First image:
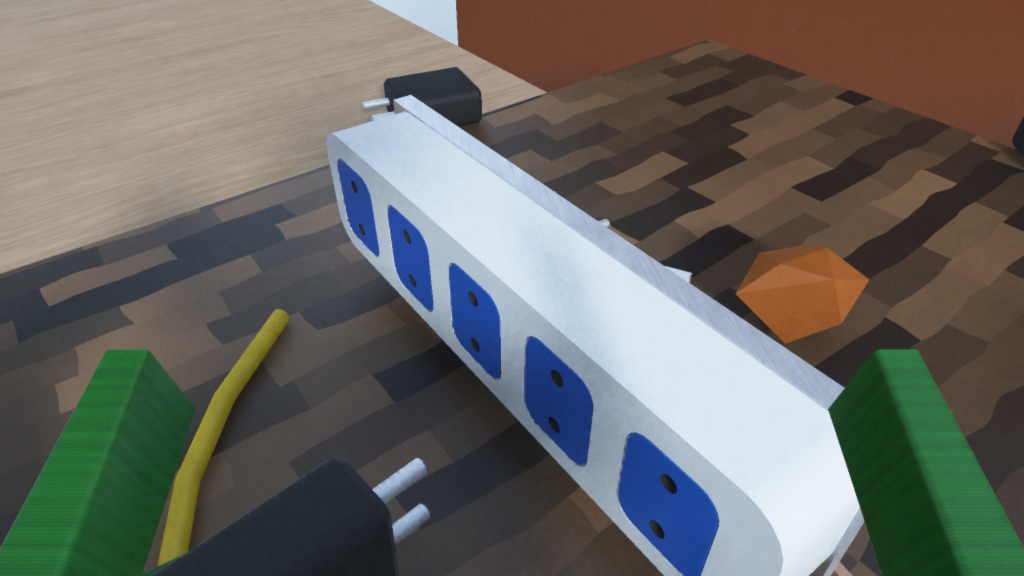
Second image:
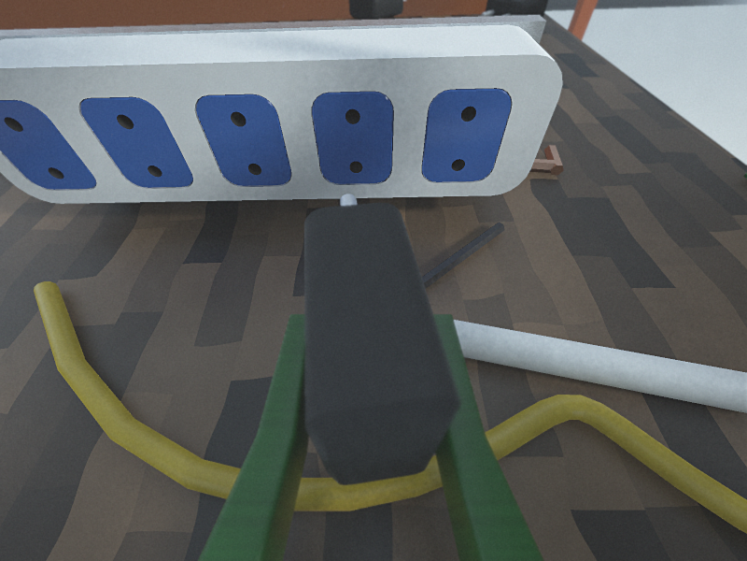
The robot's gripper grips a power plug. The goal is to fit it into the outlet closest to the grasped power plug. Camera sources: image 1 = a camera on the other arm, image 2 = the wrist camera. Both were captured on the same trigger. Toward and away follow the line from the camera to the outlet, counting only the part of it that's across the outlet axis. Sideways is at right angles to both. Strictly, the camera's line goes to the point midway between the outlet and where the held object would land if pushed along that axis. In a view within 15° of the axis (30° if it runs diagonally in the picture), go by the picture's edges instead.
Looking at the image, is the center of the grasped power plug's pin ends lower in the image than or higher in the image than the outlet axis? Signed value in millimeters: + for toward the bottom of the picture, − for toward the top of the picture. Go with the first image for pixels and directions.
+1.7
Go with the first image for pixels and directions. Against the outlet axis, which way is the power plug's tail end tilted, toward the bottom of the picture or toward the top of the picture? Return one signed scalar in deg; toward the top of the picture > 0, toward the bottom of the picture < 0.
-6
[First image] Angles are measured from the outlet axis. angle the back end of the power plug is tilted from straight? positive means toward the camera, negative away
+6°
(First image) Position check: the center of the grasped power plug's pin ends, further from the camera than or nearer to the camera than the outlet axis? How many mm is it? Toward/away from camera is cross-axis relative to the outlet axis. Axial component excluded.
3.1 mm further
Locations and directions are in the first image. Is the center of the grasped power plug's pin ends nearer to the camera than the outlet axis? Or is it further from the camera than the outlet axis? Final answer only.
further
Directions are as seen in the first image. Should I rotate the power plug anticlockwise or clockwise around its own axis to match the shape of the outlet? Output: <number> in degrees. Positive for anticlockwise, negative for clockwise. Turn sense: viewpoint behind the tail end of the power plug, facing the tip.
+1
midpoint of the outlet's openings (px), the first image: x=555, y=402
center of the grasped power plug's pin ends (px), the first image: x=424, y=488
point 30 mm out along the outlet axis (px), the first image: x=461, y=457
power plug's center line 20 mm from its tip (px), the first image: x=355, y=540
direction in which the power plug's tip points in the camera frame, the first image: [0.72, -0.42, 0.55]
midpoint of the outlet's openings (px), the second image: x=354, y=143
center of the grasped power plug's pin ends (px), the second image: x=349, y=227
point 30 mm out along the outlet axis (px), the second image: x=351, y=194
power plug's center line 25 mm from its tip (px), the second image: x=359, y=292
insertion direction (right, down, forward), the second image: [0.00, -0.78, 0.62]
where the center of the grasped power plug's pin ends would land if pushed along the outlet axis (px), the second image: x=354, y=152
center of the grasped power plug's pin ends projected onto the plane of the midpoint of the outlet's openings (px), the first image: x=554, y=410
